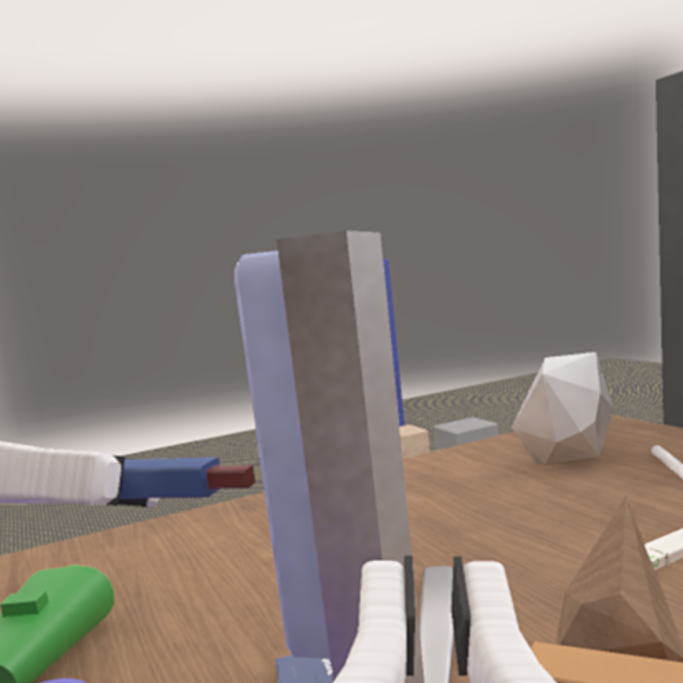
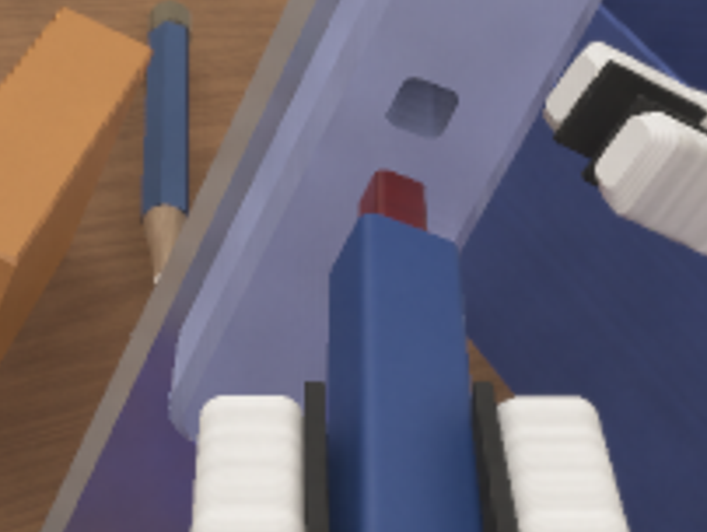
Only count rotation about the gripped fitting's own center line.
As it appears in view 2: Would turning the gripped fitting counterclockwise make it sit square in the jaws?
Yes

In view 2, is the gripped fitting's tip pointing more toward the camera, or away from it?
Away

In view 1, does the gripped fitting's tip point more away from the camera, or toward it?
Toward

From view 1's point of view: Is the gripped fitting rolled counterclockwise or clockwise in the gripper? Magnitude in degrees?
Counterclockwise, 22°
